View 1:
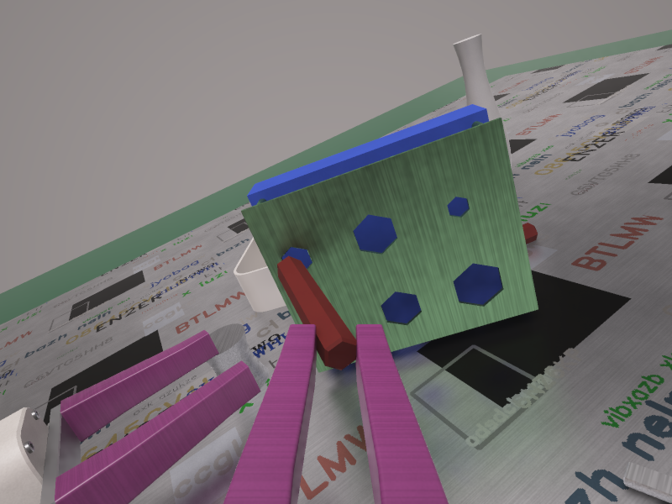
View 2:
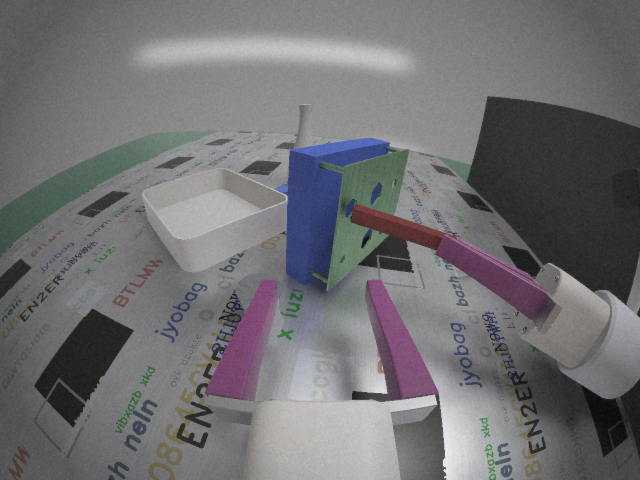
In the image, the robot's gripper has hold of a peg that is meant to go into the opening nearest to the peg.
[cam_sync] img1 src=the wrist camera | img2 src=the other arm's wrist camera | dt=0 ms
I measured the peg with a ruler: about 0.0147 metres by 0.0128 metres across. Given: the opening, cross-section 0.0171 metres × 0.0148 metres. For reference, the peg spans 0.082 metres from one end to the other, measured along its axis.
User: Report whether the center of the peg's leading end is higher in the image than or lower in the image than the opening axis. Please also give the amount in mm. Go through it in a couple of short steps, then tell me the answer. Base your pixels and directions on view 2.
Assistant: Tip at (352, 212), opening at (351, 208)
Gap along the axis ≈ 4.0 mm
Pushed straight in, it lands at (348, 211)
Its miss has a component of 3.6 px down in the image
Scale that way ≈ 1.32 px/mm
Offset = 3.6 / 1.32 = 2.7 mm
Answer: lower, 2.7 mm
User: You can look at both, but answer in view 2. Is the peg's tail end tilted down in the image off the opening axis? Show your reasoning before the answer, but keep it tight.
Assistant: Tip at (352, 212)
50 mm back along its center line: (416, 233)
If it were straight, that would be at (414, 239)
The difference has a component of 5.8 px up in the image
At about 1.42 px/mm, that's 5.8 / 1.42 = 4.1 mm
Its tail end leans asin(4.1 / 50) = 5° that way, so its tip points down in the image
Answer: no
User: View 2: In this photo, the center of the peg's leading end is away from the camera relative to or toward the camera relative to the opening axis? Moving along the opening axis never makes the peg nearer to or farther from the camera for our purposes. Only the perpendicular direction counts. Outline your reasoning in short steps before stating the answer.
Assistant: View 2: tip at (352, 212), opening at (351, 208)
View 1: tip at (288, 267), opening at (296, 260)
Let g be the gap along the axis, d the offset away from view 2's camera, and s the offset downward in view 2
s ≈ 2.7 mm
In view 2 it looks 2.1 mm out along the axis: 0.91 g + 0.41 d = 2.1
In view 1 it looks -3.5 mm across the axis (right is positive): 1.0 d + 0.08 s = -3.5
Solving: g = 4.0 mm, d = -3.7 mm
Answer: toward
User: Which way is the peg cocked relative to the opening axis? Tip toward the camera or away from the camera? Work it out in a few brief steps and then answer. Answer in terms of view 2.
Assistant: If it were straight, the peg would be seen about 66° from end-on
It's seen about 85° from end-on
Its tail end leans 85 - 66 = 19° away from the camera, so its tip points toward the camera
Answer: toward
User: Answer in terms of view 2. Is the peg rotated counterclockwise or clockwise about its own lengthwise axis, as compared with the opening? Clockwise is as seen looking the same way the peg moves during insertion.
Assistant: clockwise
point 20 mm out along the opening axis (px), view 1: (293, 278)
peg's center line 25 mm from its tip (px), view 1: (301, 288)
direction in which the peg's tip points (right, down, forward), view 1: [-0.34, -0.36, 0.87]
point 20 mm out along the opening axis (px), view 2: (374, 217)
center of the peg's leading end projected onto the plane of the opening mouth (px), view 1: (289, 264)
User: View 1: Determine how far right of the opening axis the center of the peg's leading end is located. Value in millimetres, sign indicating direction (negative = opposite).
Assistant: -3.4
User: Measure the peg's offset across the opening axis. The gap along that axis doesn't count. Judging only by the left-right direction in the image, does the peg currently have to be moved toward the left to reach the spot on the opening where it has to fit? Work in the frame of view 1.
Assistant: No
